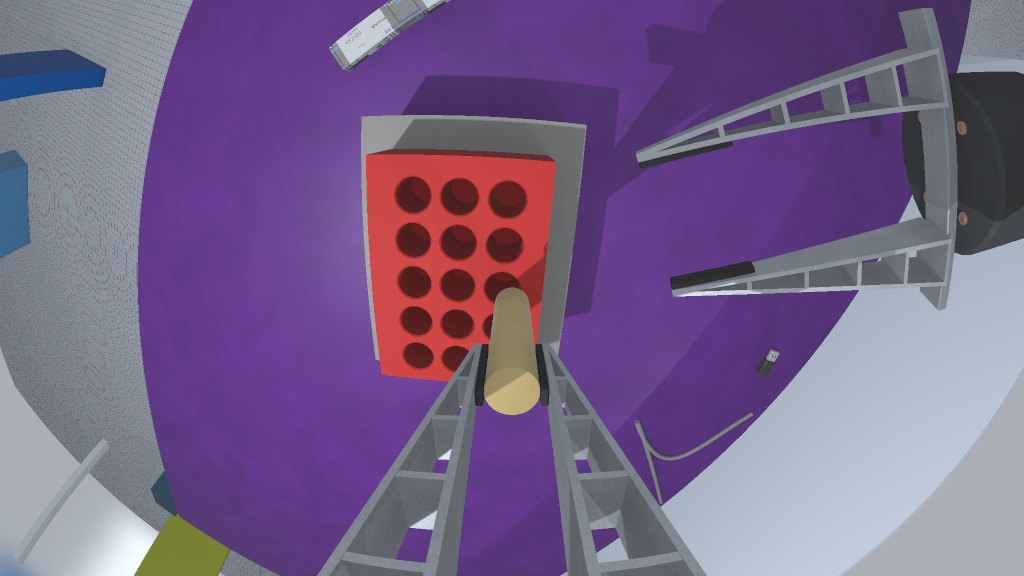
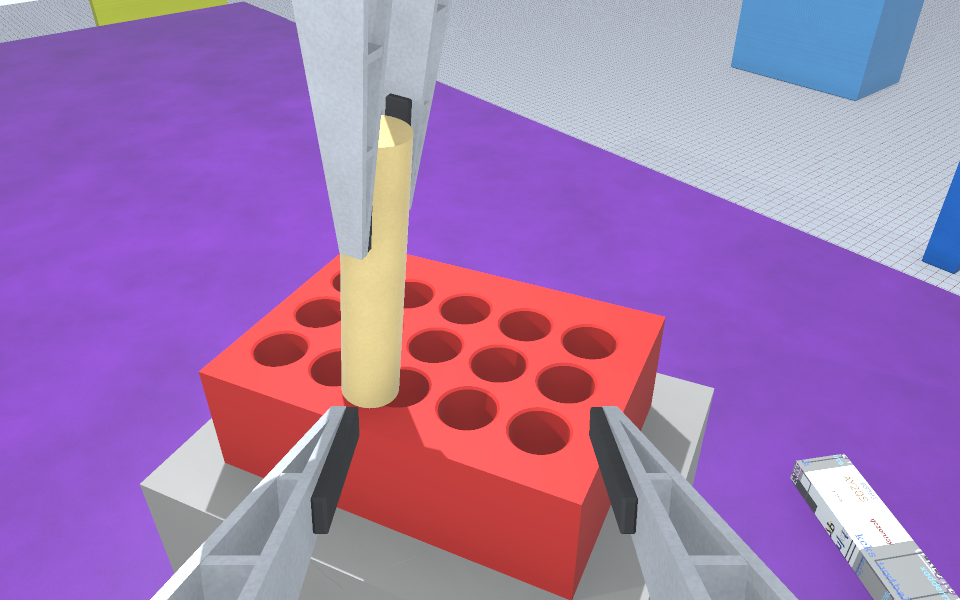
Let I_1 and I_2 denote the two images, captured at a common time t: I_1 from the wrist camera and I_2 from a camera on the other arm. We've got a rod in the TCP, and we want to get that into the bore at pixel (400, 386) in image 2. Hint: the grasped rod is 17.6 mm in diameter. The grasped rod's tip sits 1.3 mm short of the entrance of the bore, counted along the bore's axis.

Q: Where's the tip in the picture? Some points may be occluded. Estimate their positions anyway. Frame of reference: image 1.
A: [511, 303]
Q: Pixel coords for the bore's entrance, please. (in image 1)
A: [502, 288]
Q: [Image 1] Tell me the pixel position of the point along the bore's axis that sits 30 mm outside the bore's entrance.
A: [499, 316]
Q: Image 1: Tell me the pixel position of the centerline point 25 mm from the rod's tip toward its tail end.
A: [511, 321]
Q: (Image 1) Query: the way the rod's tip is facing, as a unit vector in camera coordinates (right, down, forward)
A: [0.00, -0.28, 0.96]
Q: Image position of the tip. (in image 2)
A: [370, 387]
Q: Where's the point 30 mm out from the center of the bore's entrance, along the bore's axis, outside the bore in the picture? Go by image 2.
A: [393, 307]
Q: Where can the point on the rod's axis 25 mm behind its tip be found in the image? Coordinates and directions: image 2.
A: [371, 325]
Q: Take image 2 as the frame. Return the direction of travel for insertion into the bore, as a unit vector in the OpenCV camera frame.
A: [0.01, 0.83, 0.56]
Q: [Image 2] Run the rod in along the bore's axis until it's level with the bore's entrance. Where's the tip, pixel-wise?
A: [370, 390]
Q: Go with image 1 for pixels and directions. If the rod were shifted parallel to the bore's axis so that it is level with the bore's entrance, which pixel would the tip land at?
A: [512, 302]
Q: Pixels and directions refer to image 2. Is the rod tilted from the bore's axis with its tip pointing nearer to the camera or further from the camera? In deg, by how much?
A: 5° further
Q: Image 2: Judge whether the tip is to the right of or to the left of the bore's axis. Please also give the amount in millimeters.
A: 9 mm left
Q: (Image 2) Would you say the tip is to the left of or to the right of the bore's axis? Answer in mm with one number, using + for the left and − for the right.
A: 9
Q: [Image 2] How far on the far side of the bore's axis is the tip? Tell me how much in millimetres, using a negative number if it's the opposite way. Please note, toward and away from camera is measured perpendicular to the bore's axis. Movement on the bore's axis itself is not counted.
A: 0
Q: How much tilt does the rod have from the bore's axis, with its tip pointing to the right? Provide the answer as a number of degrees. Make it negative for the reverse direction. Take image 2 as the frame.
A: -6
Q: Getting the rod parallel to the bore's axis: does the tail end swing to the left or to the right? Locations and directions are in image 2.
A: Left
